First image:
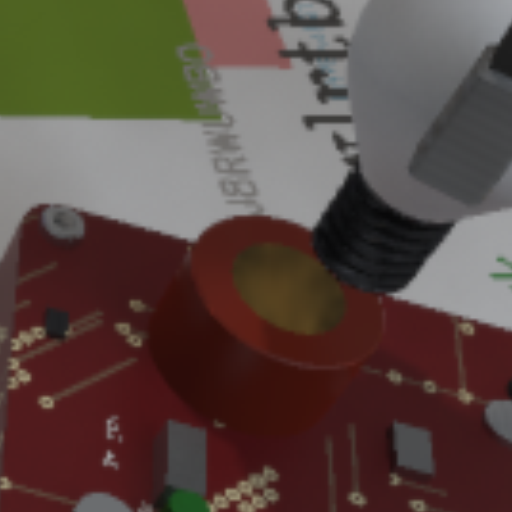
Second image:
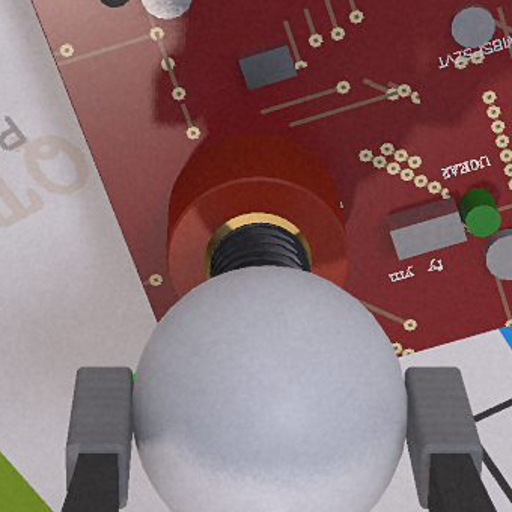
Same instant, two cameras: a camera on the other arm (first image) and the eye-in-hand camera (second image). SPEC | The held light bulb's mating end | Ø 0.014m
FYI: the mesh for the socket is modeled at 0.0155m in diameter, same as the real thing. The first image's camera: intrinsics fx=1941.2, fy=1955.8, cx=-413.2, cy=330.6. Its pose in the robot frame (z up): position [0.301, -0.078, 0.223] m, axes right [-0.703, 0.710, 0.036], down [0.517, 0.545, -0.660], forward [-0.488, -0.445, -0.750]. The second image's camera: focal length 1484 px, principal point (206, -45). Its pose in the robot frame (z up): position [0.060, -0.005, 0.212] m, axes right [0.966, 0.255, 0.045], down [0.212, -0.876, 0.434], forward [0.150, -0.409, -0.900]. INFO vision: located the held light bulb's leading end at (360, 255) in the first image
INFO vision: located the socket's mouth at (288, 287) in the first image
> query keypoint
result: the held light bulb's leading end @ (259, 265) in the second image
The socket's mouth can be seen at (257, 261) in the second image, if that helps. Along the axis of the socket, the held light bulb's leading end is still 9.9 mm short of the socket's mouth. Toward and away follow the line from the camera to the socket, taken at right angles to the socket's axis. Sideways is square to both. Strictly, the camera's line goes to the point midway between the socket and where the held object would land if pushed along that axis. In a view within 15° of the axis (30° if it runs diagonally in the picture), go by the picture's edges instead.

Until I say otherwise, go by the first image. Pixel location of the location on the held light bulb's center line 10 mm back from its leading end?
(399, 202)
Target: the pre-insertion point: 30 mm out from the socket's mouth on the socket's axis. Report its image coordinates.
(400, 125)
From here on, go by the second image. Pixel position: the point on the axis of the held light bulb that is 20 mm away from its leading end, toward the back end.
(264, 346)
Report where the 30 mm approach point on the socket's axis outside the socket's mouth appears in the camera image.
(265, 382)
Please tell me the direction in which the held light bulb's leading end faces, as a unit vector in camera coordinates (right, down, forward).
[0.00, -0.31, 0.95]
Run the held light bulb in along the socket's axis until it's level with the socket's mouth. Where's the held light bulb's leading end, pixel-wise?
(257, 229)
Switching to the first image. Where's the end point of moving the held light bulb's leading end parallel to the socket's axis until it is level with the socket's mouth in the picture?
(324, 305)
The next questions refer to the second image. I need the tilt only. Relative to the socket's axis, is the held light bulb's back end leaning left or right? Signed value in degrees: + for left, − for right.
0
